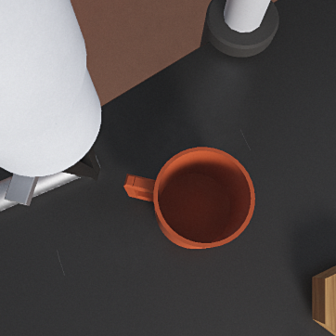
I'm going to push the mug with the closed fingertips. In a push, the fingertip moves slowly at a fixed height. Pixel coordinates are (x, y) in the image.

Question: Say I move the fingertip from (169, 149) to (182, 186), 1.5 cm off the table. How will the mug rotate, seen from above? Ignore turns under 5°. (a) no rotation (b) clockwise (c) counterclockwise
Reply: a
